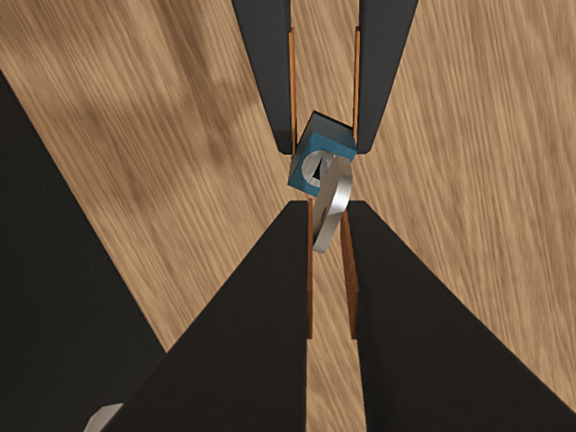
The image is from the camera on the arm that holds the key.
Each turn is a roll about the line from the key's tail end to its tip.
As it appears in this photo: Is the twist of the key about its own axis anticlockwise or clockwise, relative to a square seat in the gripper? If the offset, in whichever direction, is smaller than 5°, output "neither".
clockwise

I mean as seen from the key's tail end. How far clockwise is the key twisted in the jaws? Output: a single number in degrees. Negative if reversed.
+20

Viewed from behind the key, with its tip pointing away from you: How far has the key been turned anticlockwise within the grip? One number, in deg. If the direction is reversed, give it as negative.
-20

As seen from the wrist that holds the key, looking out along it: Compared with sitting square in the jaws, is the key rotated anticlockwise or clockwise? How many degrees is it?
clockwise, 20°
